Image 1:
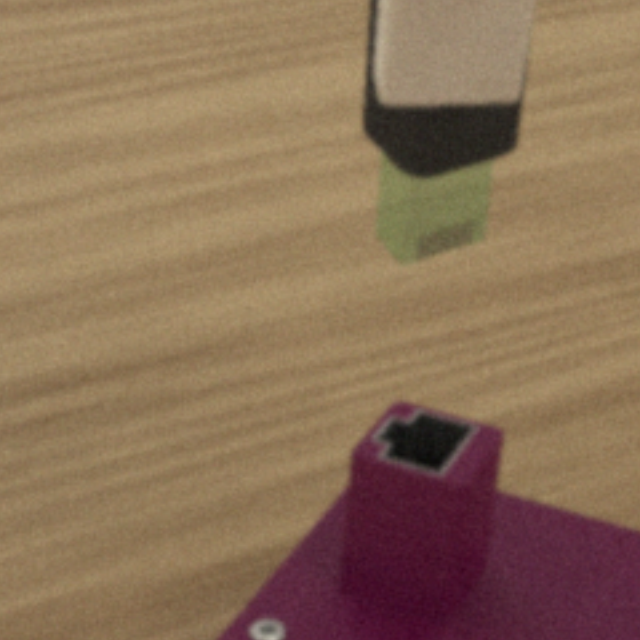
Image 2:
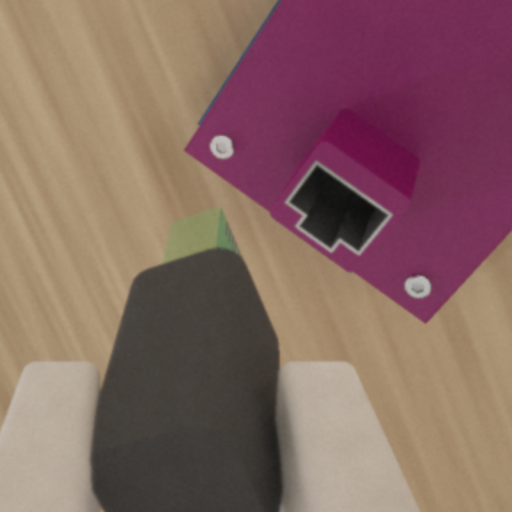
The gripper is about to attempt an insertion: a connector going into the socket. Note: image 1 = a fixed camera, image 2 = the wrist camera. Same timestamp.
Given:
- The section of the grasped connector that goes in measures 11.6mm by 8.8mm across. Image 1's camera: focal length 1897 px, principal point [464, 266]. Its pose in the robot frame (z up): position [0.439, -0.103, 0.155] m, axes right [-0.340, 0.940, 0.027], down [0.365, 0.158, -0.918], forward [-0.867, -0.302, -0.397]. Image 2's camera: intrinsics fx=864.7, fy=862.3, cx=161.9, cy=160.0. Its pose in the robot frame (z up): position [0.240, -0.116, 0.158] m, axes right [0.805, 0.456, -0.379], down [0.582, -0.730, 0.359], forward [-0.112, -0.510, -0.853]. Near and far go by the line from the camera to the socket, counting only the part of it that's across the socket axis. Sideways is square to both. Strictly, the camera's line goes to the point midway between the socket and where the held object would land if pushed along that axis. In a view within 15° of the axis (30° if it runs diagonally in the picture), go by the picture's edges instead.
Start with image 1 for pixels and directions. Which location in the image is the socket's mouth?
[429, 441]
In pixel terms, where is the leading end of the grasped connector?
[430, 239]
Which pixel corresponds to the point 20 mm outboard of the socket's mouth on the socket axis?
[446, 293]
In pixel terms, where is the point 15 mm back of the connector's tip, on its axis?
[439, 138]
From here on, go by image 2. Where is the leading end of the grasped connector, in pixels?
[213, 252]
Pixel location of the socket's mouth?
[337, 208]
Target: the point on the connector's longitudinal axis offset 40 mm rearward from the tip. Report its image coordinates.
[185, 474]
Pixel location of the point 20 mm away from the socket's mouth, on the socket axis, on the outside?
[312, 263]
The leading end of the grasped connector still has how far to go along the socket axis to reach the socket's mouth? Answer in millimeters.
21.1 mm
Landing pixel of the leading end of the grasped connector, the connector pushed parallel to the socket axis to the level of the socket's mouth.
[253, 197]
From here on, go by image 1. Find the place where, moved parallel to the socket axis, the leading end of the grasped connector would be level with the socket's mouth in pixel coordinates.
[413, 390]
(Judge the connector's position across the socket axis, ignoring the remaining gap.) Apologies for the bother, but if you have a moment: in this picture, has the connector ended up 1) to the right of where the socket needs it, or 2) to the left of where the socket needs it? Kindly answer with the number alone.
2
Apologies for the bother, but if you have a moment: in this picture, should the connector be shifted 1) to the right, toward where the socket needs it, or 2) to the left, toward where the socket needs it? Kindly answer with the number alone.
1
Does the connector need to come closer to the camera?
Yes.
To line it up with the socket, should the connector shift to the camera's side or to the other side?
the camera's side
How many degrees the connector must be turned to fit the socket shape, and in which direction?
36.8° counterclockwise
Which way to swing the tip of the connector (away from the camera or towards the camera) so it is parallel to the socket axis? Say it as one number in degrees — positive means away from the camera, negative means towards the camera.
-13.8
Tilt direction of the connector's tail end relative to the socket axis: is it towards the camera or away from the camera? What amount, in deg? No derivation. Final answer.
Towards, 13.8 degrees
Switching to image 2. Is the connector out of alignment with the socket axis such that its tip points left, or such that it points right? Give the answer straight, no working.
Left
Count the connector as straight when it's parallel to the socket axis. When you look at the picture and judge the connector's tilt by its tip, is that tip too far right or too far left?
The tip is too far left.
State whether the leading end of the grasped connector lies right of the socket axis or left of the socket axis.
Left
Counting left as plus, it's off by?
11.3 mm
